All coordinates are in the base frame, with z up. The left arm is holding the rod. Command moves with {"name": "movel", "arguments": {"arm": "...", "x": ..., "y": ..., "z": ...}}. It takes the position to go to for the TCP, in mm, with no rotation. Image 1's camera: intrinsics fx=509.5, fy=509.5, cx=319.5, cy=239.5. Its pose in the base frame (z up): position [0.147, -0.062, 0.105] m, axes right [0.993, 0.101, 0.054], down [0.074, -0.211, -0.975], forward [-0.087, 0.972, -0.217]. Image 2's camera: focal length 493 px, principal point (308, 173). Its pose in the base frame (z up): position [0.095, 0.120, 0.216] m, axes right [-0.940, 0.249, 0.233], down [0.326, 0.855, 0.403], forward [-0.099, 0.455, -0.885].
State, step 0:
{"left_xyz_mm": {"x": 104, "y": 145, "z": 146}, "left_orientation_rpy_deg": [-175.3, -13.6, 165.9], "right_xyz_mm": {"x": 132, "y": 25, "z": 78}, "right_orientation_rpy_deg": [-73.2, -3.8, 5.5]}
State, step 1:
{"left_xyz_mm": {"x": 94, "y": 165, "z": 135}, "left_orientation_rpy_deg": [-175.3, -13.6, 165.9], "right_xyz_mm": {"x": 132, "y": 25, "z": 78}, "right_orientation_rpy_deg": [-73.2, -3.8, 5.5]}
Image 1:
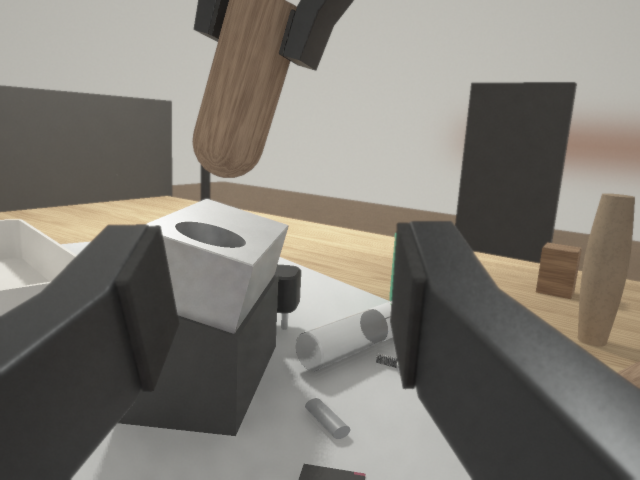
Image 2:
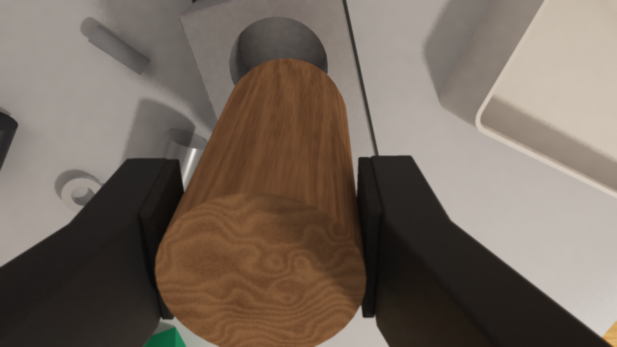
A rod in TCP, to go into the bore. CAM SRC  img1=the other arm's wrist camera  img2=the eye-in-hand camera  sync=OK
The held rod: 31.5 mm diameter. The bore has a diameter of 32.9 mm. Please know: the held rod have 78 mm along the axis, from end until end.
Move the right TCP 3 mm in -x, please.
{"name": "movel", "arguments": {"arm": "right", "x": 129, "y": 25, "z": 78}}
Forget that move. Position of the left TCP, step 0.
{"x": 104, "y": 145, "z": 146}
